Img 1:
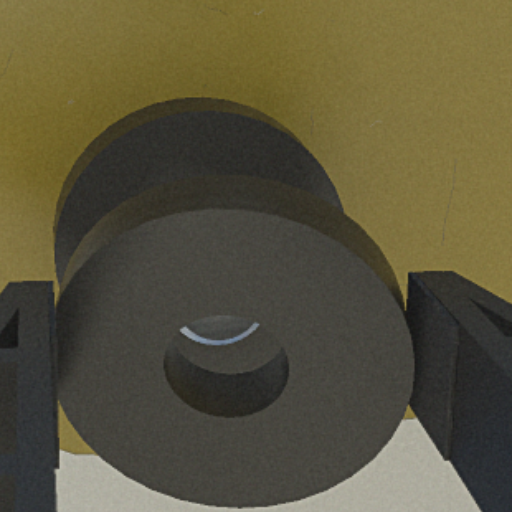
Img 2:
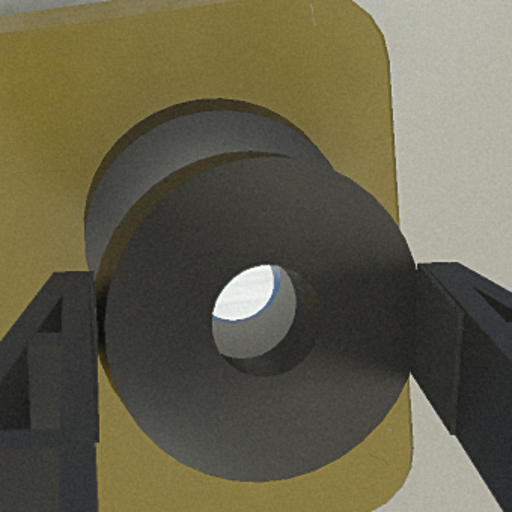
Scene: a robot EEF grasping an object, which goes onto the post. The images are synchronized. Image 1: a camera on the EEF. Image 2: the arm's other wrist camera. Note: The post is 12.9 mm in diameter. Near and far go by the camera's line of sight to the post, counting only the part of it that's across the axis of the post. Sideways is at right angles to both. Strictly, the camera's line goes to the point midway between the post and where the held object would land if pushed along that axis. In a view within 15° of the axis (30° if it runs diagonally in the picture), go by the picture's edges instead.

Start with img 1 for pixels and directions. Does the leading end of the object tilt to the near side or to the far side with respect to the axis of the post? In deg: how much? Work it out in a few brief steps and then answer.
Leading end at (227,325)
10 mm back along its center line: (225,376)
If it were straight, that would be at (241,363)
The difference has a component of 8.5 px to the far side
At about 8.33 px/mm, that's 8.5 / 8.33 = 1.0 mm
Its tail end leans asin(1.0 / 10) = 6° that way, so its leading end points to the near side
=> 6 degrees to the near side
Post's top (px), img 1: (219,300)
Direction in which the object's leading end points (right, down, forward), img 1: [0.18, -0.42, 0.89]
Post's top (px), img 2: (234,283)
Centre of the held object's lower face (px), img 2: (244,305)
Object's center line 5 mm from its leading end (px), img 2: (257,315)
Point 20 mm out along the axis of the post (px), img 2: (258,349)
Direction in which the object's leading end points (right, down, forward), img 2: [-0.15, -0.08, 0.99]
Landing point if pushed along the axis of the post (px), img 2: (236,283)
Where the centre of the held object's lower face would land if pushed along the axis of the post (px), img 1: (217,300)
